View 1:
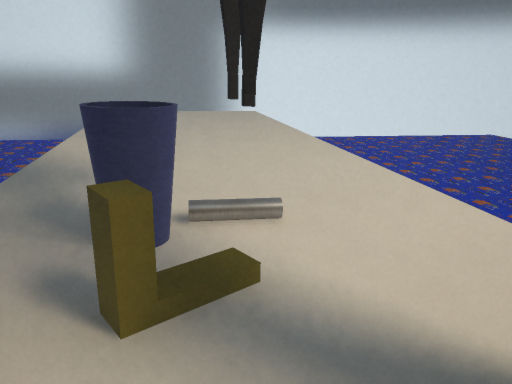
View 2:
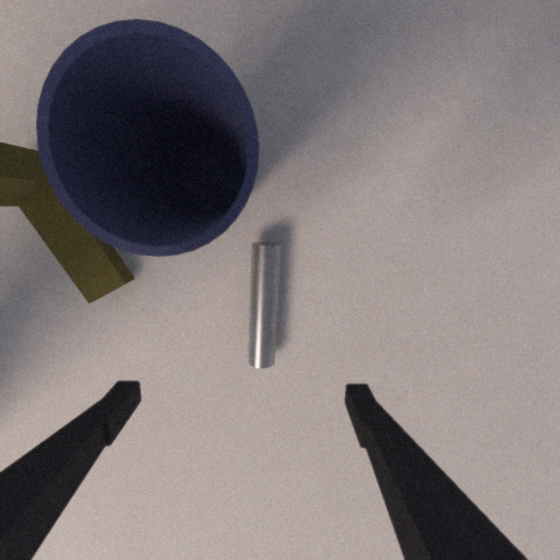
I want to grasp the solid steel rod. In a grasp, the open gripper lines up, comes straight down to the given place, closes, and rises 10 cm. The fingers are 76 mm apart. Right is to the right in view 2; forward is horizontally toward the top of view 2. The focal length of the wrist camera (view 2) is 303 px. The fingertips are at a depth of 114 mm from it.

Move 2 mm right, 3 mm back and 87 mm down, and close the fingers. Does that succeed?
No.
